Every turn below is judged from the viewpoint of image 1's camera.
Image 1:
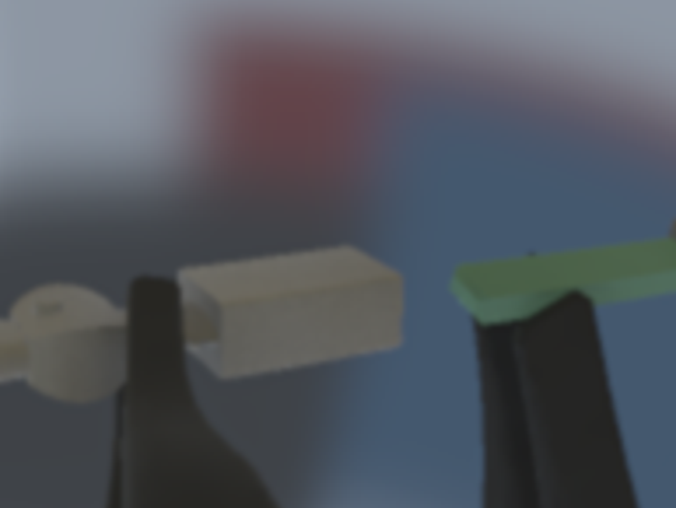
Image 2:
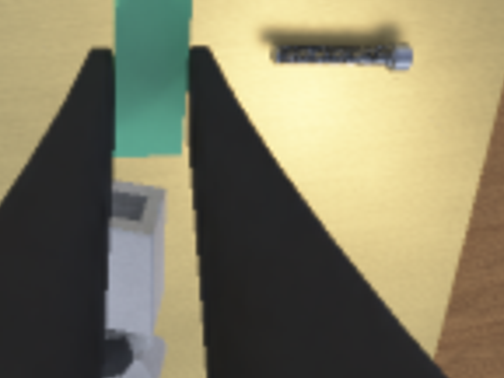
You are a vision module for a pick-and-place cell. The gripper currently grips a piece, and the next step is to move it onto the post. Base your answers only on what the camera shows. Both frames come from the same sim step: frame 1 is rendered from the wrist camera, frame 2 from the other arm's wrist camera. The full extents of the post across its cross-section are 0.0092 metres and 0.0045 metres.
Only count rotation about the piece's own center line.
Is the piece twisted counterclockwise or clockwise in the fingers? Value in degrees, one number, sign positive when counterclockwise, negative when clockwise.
16.9
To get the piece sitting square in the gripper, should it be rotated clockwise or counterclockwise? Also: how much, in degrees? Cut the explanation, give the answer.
16.9° clockwise
